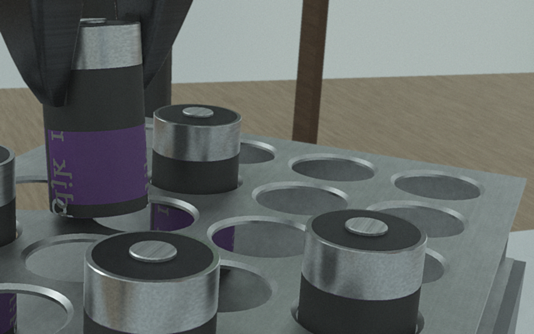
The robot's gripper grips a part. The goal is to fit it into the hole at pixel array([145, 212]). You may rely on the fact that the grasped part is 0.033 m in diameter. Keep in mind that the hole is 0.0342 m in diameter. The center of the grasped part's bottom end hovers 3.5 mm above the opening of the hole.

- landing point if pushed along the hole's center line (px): (99,216)
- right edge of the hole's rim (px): (194,213)

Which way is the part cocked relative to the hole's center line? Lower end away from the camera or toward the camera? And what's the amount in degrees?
toward, 7 degrees
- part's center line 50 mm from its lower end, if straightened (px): (102,60)

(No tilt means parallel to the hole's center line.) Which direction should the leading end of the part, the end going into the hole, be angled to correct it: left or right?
left

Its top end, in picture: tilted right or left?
left
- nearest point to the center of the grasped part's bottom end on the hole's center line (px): (145,203)
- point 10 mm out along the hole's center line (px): (146,185)
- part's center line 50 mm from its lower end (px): (91,57)
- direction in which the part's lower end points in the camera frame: [0.02, 0.98, 0.20]
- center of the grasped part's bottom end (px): (99,206)

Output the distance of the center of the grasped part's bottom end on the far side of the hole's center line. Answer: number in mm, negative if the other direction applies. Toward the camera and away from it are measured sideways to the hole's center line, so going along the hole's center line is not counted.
-4

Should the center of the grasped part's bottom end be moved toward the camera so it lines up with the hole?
no
